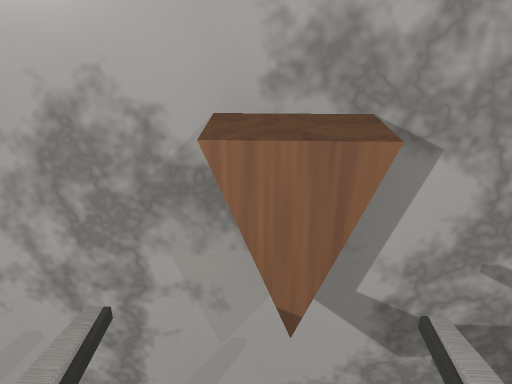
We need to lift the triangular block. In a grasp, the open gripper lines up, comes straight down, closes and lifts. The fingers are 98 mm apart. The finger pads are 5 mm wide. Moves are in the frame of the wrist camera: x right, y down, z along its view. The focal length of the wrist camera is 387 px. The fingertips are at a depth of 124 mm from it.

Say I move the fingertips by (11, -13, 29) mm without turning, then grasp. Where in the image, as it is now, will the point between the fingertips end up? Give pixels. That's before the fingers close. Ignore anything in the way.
(289, 260)

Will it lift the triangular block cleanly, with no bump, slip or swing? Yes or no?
No

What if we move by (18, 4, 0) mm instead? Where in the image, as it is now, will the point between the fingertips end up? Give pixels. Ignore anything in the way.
(319, 330)

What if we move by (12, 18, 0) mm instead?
(300, 372)
